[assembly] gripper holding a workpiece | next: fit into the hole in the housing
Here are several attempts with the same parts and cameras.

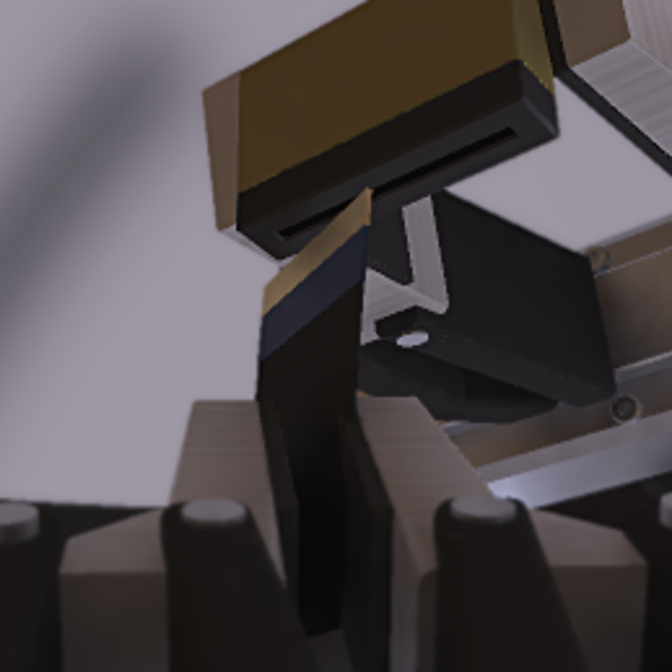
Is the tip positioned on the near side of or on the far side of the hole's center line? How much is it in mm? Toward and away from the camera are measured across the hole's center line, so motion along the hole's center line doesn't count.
5 mm to the far side

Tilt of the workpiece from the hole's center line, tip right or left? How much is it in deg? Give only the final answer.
5 deg right

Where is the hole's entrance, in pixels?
x=389, y=187

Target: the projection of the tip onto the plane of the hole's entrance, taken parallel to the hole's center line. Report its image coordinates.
x=312, y=217

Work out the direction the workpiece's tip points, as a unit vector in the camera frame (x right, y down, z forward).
[0.11, -0.95, 0.31]

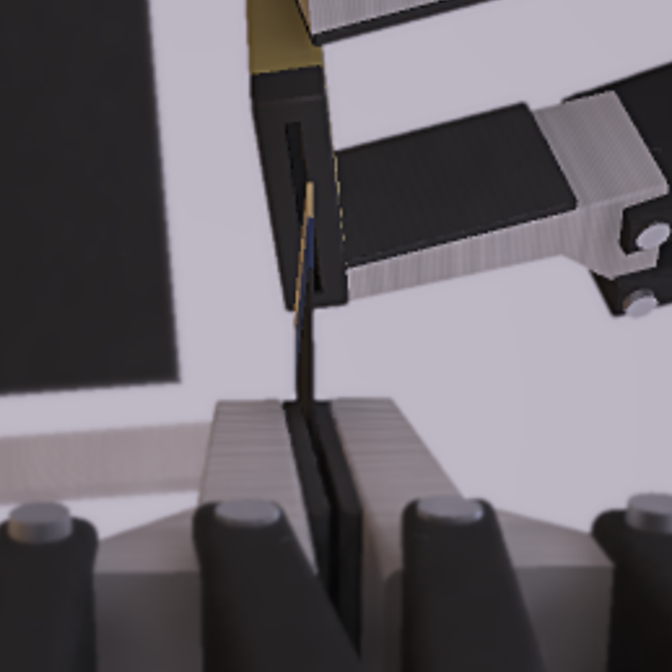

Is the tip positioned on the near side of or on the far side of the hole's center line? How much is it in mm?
4 mm to the near side

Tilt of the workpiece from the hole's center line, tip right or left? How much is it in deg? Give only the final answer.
3 deg right

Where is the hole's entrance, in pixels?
x=304, y=215

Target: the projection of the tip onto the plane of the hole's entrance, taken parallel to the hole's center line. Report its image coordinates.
x=297, y=194

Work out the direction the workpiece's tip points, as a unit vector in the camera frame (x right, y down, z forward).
[0.03, -0.90, 0.43]

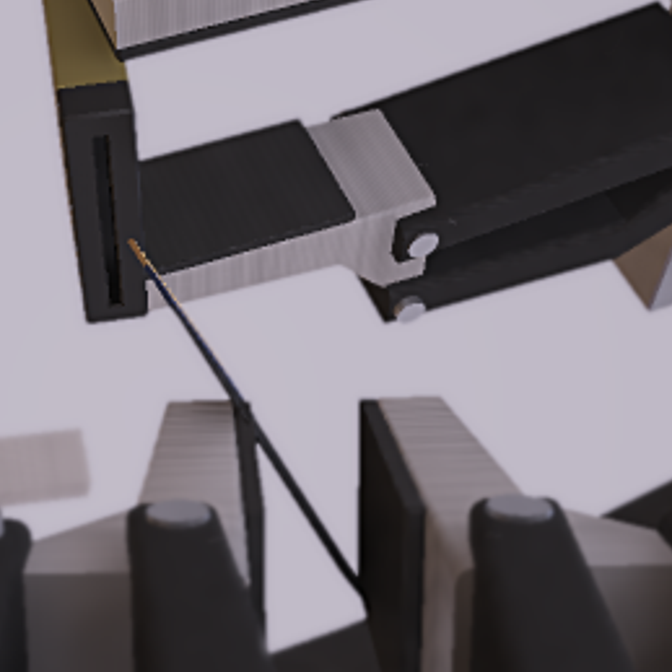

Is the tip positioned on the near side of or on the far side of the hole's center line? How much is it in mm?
0 mm

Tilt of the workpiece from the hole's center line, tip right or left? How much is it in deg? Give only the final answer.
17 deg left

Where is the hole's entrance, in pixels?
x=108, y=228

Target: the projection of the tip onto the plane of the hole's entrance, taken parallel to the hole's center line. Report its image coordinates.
x=158, y=218

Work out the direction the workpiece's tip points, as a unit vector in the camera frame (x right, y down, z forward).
[-0.43, -0.73, 0.53]

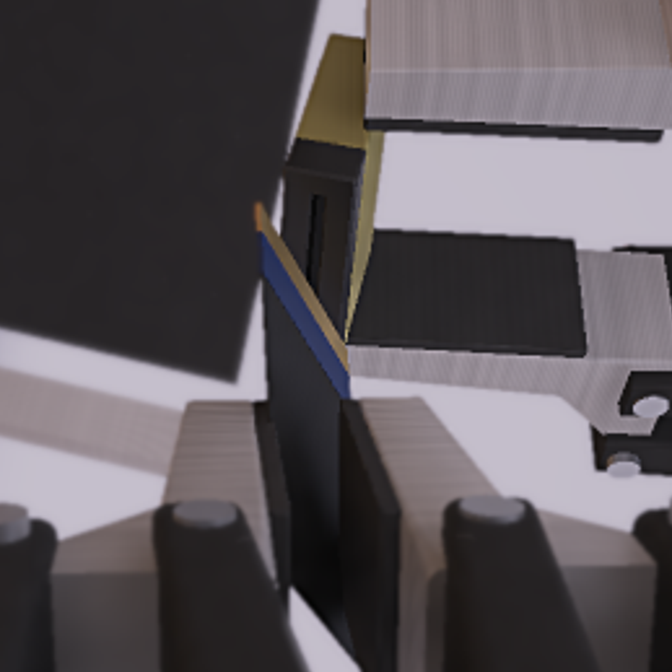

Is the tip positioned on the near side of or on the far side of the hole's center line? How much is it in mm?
5 mm to the near side

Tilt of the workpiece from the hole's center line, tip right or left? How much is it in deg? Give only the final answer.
16 deg left

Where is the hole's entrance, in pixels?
x=311, y=284

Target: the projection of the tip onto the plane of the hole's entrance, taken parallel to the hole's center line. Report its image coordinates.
x=311, y=256

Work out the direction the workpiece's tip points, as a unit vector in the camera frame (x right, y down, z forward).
[0.00, -0.82, 0.58]

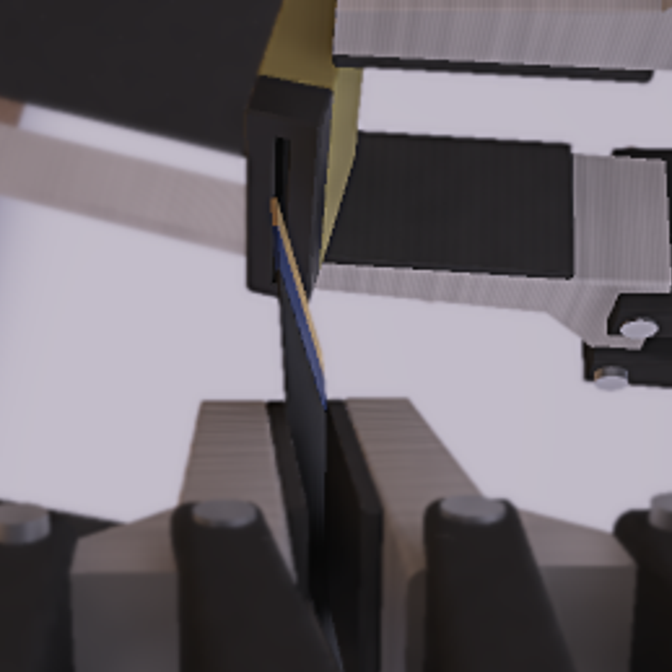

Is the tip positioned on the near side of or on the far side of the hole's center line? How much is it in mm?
4 mm to the far side

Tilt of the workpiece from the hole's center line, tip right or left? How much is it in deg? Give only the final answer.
16 deg left

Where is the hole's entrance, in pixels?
x=279, y=218

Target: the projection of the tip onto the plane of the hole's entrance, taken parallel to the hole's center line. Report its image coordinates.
x=309, y=246

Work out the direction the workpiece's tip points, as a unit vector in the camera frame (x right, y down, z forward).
[0.00, -0.82, 0.58]

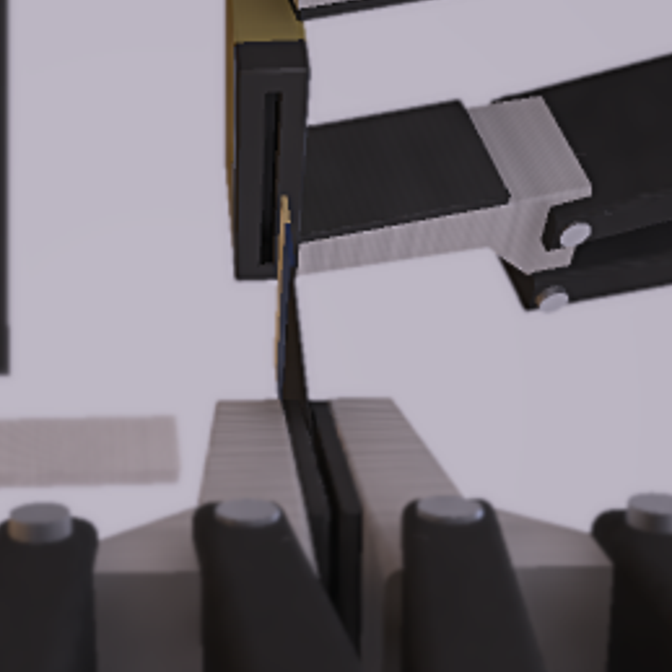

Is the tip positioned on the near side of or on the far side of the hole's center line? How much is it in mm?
0 mm

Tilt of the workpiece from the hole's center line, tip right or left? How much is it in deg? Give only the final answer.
0 deg

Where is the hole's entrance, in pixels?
x=269, y=186

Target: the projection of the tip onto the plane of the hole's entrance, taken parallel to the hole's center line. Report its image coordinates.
x=269, y=186

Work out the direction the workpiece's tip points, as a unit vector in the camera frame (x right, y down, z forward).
[-0.03, -0.81, 0.58]
